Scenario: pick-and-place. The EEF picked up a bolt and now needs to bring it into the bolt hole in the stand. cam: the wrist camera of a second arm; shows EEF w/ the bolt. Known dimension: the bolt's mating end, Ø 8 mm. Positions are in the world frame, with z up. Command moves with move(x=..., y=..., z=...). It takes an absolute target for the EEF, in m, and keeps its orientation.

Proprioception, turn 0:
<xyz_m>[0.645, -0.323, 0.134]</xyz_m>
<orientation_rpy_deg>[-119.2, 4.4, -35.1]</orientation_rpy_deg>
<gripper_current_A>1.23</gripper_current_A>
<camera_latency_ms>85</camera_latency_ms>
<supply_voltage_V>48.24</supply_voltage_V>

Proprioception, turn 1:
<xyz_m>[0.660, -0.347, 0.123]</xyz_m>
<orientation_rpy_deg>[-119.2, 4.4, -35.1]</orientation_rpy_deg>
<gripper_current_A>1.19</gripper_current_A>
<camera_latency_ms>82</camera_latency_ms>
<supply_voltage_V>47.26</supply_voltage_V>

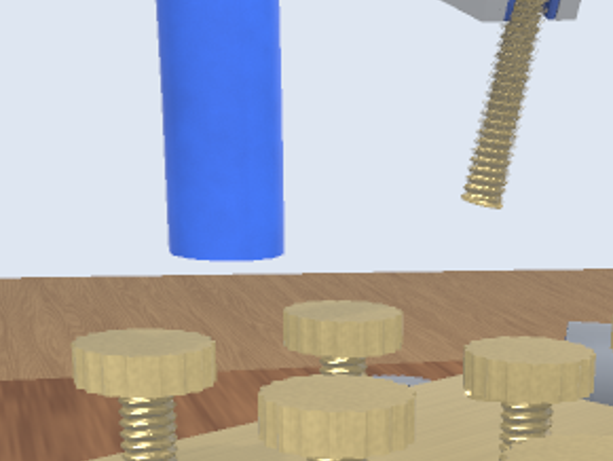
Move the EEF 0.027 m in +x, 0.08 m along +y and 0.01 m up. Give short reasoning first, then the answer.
Now at [0.660, -0.347, 0.123]
Move by [0.027, 0.080, 0.010]
x: 0.660 + 0.027 = 0.687
y: -0.347 + 0.080 = -0.267
z: 0.123 + 0.010 = 0.133
Answer: move(x=0.687, y=-0.267, z=0.133)
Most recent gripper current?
1.19 A
